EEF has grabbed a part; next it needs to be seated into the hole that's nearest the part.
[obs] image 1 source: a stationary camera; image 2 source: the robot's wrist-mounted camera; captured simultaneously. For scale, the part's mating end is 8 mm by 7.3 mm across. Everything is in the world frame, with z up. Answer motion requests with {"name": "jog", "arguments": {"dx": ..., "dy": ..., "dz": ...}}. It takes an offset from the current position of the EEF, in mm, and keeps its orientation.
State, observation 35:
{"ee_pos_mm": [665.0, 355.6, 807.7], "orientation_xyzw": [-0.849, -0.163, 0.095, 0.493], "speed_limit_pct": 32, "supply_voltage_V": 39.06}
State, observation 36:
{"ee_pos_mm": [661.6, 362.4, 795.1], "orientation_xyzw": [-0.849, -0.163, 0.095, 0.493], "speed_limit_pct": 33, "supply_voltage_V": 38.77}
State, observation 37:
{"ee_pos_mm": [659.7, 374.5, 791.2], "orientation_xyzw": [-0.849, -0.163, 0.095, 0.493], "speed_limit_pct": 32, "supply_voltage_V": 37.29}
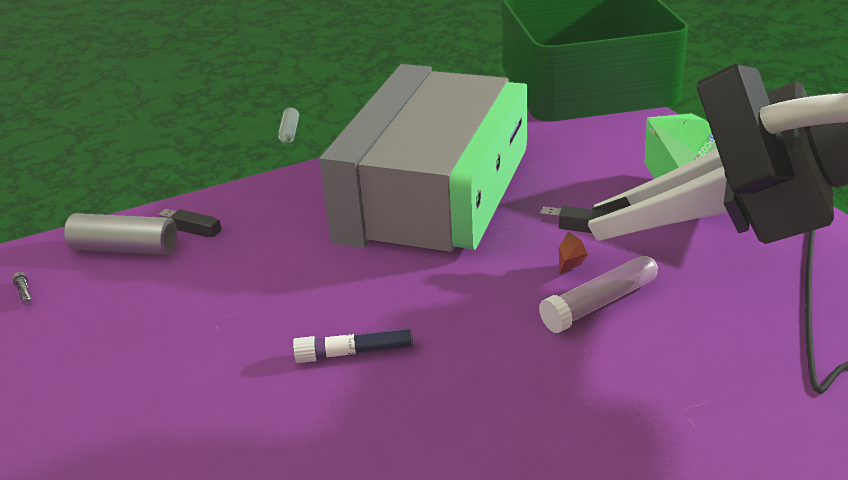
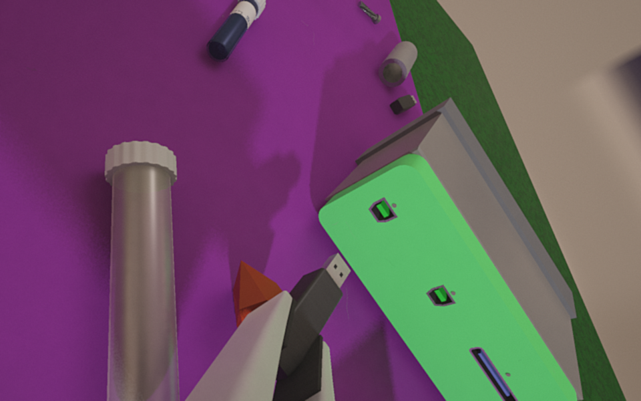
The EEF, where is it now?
[659.7, 374.5, 791.2]
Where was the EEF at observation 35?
[665.0, 355.6, 807.7]
